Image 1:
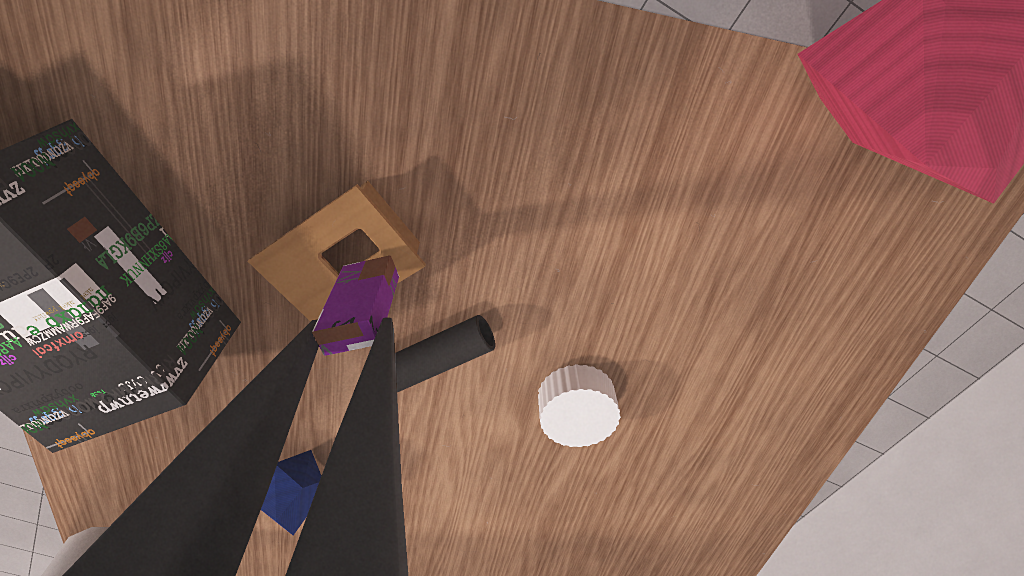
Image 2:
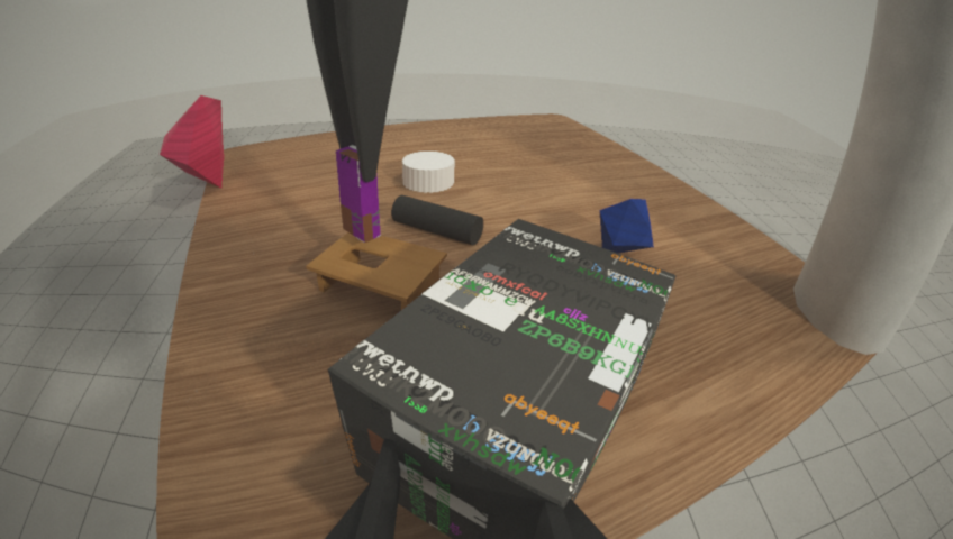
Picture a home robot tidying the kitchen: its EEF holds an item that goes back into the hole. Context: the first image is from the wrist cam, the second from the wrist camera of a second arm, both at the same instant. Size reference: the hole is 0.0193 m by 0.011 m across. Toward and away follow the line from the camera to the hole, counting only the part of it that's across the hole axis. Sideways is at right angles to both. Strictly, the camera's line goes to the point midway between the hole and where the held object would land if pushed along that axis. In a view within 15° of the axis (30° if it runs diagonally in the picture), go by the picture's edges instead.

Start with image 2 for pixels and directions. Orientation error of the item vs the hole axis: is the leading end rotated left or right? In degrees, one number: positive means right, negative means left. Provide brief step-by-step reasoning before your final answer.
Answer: Leading end at (361, 232)
30 mm back along its center line: (356, 171)
If it were straight, that would be at (356, 171)
The difference has a component of 0.0 px right
At about 2.36 px/mm, that's 0.0 / 2.36 = 0.0 mm
Its rear end leans asin(0.0 / 30) = 0° that way
=> 0
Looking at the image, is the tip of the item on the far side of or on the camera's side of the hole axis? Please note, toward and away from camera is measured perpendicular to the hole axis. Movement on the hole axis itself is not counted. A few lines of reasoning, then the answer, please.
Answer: Image 2: leading end at (361, 232), hole at (363, 256)
Image 1: leading end at (371, 271), hole at (349, 253)
Let g be the gap along the axis, d the offset away from image 2's camera, and s the offset to the right in image 2
s ≈ 0.0 mm
In image 2 it looks 10.7 mm out along the axis: 0.84 g + 0.54 d = 10.7
In image 1 it looks 9.1 mm across the axis (right is positive): 0.99 d + 0.17 s = 9.1
Solving: g = 6.8 mm, d = 9.2 mm
=> far side
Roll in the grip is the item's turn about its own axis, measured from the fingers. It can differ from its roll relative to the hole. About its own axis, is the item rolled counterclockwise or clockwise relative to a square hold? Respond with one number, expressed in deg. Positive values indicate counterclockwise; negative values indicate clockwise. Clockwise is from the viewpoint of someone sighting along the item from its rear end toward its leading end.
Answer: 12
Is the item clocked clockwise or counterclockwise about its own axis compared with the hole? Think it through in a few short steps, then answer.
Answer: Across its leading end, its midline runs from (353, 236) to (369, 229)
Matched to the hole, that would run from (355, 237) to (367, 228)
So it's rolled about 20° clockwise
=> clockwise
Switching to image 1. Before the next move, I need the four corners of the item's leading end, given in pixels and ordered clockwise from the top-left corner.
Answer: (342, 265), (390, 254), (399, 276), (352, 287)
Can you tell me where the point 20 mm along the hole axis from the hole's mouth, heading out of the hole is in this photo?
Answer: (335, 283)
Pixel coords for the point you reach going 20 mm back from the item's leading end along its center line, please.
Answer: (359, 303)
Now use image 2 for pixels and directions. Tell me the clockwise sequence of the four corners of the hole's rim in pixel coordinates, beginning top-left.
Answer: (339, 257), (353, 245), (388, 255), (375, 268)
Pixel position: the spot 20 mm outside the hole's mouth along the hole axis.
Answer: (360, 216)
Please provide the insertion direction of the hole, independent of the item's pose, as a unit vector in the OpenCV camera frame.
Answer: [-0.05, 0.82, 0.57]
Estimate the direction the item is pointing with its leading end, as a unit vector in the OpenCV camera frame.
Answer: [-0.05, 0.82, 0.57]
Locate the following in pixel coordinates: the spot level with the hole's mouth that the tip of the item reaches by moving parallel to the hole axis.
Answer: (362, 245)
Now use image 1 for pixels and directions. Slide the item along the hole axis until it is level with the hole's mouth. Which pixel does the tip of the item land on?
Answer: (375, 261)
